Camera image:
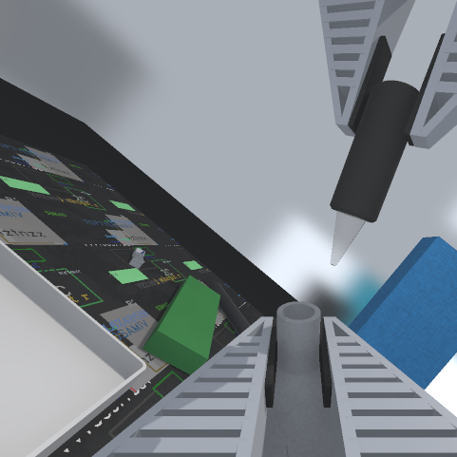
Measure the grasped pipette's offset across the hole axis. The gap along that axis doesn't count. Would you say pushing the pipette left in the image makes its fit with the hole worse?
No
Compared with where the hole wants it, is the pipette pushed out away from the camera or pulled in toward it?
Pushed out
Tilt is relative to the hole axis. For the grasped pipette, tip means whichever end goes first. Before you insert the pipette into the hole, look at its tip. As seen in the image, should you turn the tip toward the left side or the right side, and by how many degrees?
The right side, 18 degrees
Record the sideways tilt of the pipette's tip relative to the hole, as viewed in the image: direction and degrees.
Left, 18°
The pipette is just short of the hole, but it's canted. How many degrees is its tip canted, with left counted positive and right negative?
+18°
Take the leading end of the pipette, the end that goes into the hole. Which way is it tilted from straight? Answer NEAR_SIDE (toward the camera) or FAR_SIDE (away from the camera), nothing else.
NEAR_SIDE
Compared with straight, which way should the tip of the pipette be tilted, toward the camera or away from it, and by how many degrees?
Away from the camera, 9°
